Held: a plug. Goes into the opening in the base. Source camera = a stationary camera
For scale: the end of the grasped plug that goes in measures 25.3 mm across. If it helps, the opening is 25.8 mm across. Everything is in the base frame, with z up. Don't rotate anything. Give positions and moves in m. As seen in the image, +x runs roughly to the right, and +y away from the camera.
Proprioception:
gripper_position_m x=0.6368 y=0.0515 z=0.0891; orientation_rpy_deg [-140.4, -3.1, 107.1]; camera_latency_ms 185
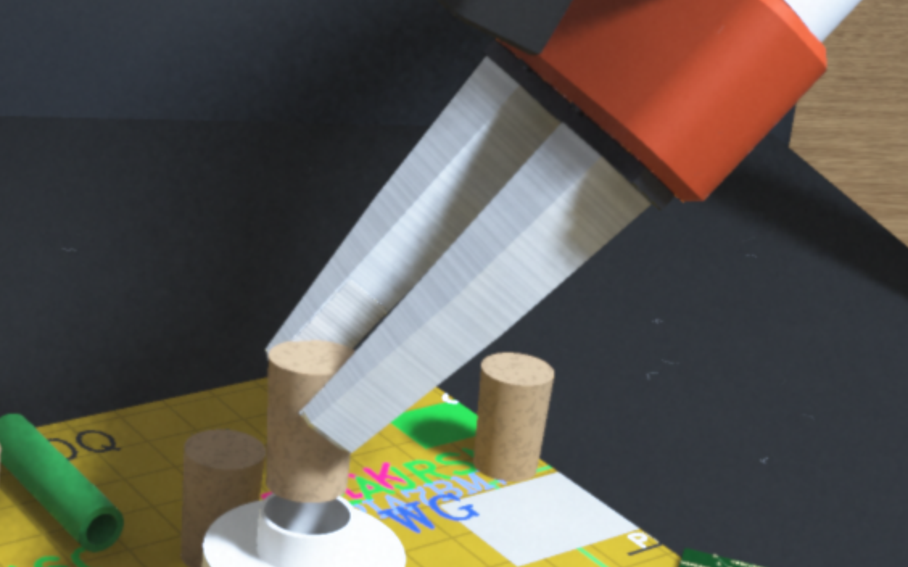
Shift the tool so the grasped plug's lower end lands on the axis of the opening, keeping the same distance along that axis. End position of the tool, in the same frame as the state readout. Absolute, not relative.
x=0.6380 y=0.0511 z=0.0891
